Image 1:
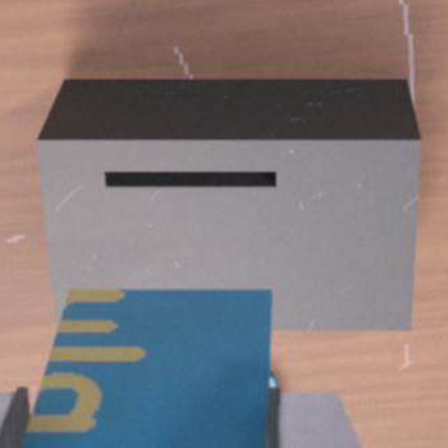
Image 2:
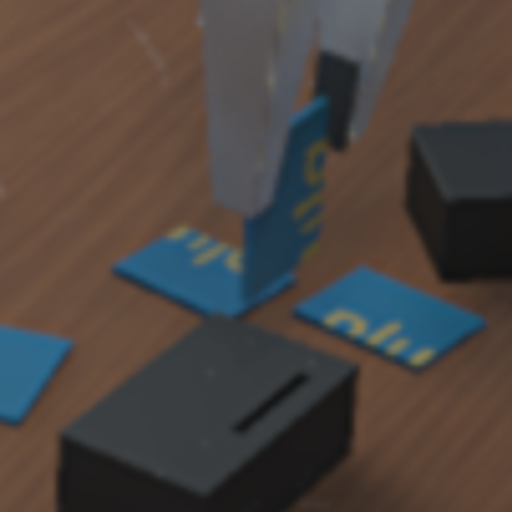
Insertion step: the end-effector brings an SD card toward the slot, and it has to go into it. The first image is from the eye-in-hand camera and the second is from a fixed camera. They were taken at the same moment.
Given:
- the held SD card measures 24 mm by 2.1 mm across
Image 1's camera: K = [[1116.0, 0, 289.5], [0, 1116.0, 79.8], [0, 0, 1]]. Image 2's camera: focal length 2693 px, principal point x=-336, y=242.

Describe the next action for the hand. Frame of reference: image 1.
It's lined up and straight, so guide it straight in.
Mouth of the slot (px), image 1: x=190, y=179
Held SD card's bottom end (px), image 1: x=171, y=295
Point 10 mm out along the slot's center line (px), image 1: x=184, y=216
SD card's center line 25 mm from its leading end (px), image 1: x=147, y=444
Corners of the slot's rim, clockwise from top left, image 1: x=104, y=171, x=276, y=171, x=276, y=187, x=105, y=187
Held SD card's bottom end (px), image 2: x=279, y=275
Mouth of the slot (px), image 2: x=271, y=402
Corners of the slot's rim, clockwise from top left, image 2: x=230, y=429, x=300, y=372, x=311, y=376, x=242, y=434
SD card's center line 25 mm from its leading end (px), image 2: x=287, y=157
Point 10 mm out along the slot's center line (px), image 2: x=274, y=358
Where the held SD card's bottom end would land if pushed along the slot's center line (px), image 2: x=271, y=402
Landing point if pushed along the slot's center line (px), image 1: x=190, y=179
